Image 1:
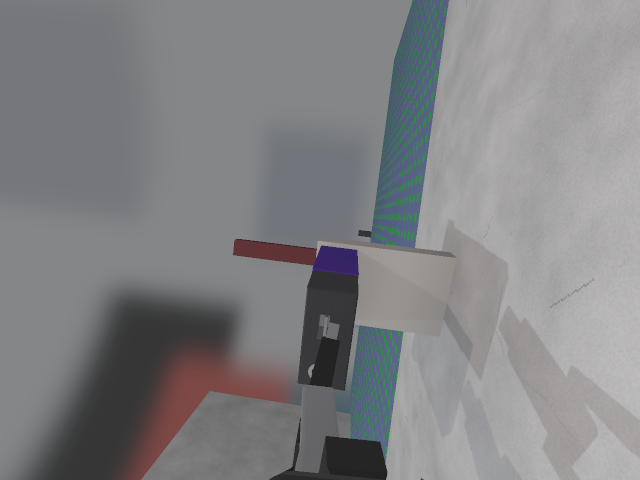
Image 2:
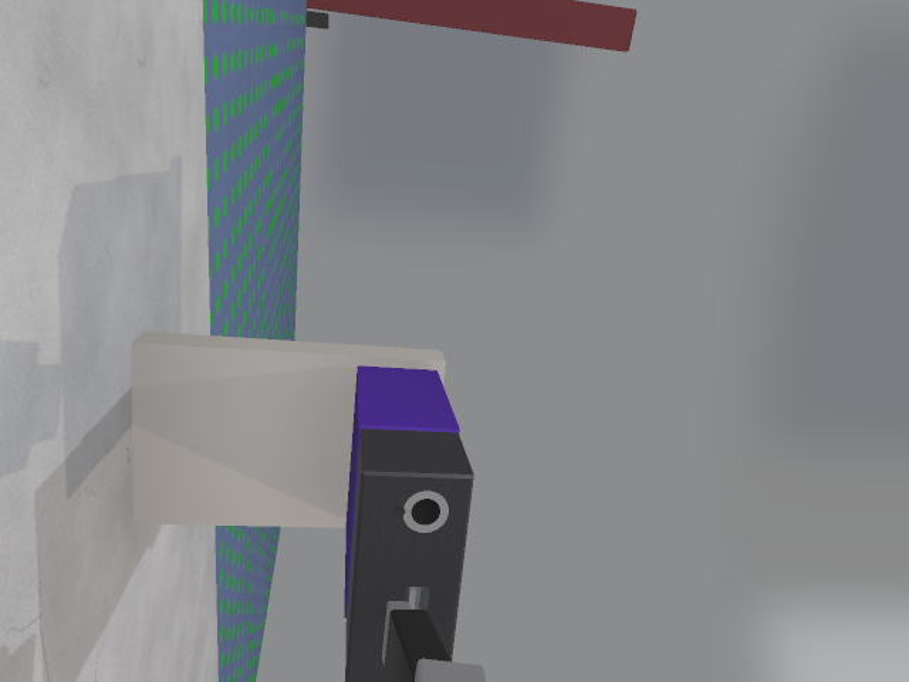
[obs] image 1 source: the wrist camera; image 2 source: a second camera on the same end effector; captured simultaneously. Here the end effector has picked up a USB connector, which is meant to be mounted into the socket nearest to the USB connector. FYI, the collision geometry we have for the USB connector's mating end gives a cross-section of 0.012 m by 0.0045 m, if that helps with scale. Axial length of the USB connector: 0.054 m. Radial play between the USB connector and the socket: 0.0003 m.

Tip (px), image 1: (332, 333)
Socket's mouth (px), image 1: (323, 327)
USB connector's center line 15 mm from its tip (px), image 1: (327, 359)
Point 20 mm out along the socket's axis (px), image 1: (318, 352)
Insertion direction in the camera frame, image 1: [0.10, -0.23, 0.97]
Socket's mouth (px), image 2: (415, 612)
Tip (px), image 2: (395, 629)
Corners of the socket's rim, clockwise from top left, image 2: (406, 586), (429, 587), (424, 637), (401, 637)
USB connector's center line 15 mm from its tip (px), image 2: (406, 663)
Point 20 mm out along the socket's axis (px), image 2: (424, 679)
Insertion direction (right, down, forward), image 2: [-0.14, -0.26, 0.96]
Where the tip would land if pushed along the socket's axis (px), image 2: (393, 614)
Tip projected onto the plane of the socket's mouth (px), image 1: (333, 327)

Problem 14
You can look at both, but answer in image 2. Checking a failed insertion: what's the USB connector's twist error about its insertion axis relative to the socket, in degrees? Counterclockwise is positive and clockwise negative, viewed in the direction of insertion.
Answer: -2.7°

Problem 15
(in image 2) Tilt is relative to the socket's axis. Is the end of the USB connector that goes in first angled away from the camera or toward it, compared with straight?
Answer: away

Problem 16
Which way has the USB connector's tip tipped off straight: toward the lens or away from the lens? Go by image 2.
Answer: Away from the lens, by 12.8°.

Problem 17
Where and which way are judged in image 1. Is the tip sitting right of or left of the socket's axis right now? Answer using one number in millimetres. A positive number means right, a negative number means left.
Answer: 5
